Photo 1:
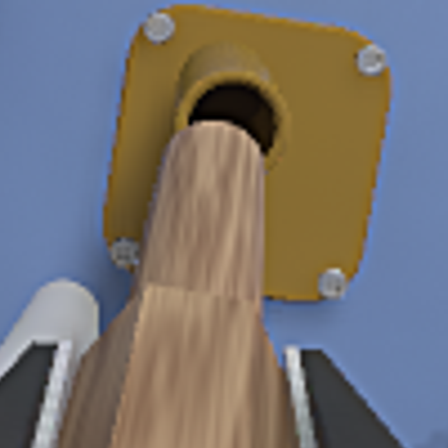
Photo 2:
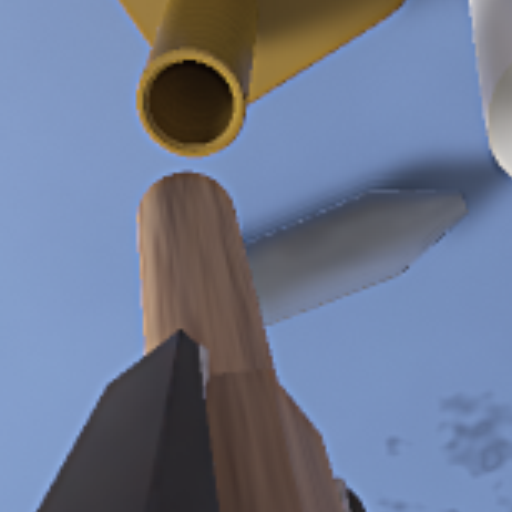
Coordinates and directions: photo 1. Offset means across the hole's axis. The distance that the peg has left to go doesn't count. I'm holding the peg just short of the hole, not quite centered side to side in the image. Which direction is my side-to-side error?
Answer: Leftward.
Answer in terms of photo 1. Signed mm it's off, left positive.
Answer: 3.7 mm
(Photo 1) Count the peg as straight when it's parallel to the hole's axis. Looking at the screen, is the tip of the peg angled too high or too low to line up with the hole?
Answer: Too high
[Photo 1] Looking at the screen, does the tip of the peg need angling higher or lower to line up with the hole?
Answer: Lower
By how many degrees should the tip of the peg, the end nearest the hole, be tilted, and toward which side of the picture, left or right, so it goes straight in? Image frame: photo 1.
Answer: 4° to the left
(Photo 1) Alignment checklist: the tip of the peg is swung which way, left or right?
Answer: right
